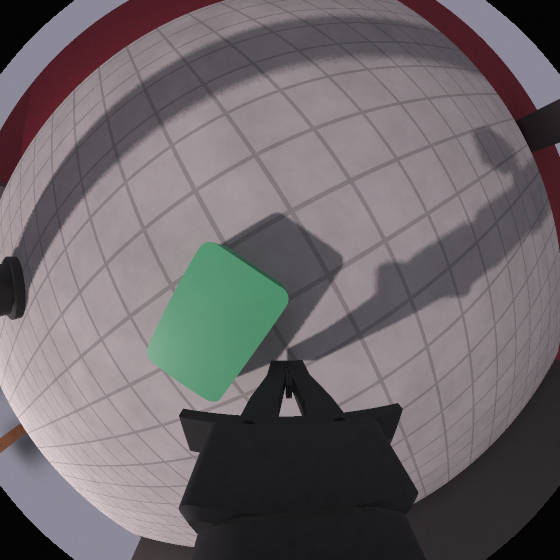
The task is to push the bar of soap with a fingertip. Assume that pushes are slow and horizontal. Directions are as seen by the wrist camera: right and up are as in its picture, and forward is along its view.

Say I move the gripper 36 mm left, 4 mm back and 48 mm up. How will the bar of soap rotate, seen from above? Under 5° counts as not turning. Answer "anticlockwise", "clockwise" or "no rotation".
anticlockwise
